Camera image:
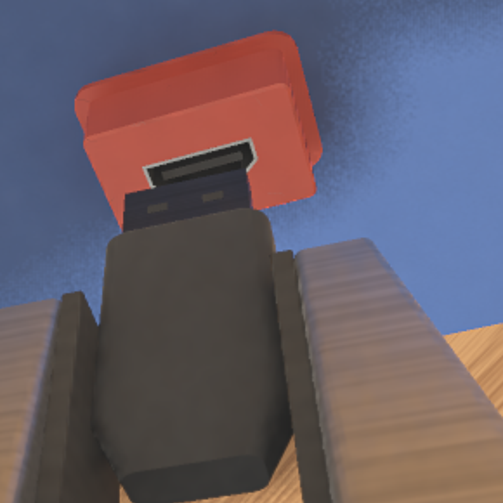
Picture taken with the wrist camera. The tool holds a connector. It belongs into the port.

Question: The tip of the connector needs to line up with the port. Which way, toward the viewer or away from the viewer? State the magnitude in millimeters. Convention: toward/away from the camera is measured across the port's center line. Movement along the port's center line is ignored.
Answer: Away, 8.4 mm

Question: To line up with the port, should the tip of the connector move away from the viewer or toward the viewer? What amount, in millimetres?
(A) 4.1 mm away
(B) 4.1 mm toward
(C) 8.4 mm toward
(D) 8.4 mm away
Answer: D

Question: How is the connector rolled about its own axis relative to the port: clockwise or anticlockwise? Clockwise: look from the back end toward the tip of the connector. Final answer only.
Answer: Clockwise

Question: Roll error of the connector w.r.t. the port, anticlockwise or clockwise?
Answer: Clockwise
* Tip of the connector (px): (189, 195)
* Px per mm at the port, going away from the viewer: 6.1
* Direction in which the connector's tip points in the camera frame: [0.01, -0.64, 0.77]
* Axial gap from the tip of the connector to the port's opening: 17.6 mm
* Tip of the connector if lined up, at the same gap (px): (205, 251)
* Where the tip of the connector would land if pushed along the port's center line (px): (187, 115)
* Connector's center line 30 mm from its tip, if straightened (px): (193, 395)
